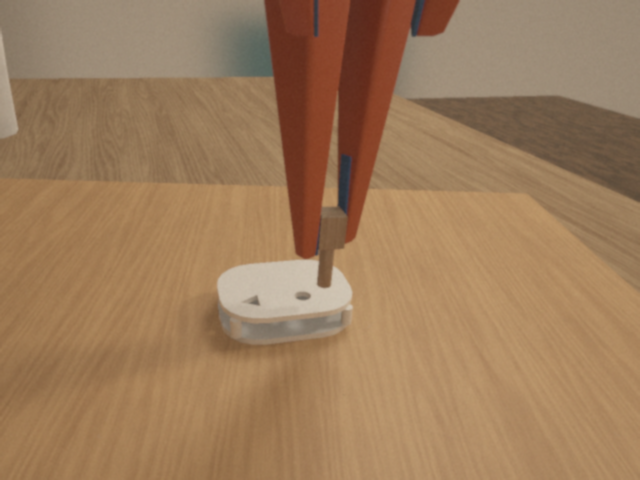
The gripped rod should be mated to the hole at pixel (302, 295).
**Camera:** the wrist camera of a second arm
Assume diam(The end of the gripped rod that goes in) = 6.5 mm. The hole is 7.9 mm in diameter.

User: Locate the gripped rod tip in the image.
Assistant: (323, 284)

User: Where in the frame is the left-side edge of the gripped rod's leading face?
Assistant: (316, 284)

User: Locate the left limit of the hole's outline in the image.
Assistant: (294, 295)

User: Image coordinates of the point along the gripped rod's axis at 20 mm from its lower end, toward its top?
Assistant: (327, 244)

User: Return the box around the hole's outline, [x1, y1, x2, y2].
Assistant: [294, 291, 311, 300]

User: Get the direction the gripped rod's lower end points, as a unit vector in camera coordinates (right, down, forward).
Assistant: [-0.07, 0.90, 0.43]

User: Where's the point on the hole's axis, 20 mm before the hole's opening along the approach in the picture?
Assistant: (304, 257)

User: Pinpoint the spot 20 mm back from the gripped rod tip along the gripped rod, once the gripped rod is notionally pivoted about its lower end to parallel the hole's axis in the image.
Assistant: (326, 244)

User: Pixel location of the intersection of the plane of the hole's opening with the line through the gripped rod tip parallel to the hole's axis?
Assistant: (322, 304)

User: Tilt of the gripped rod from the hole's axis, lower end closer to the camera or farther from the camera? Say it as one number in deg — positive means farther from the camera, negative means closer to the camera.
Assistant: -1

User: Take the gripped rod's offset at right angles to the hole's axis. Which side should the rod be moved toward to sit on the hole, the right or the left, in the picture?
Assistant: left

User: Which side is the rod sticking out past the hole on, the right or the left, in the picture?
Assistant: right

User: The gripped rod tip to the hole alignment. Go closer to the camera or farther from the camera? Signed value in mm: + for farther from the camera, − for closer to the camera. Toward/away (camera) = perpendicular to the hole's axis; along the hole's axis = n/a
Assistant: 6.6

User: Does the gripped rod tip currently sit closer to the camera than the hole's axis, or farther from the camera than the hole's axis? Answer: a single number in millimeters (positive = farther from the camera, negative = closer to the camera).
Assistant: -6.6
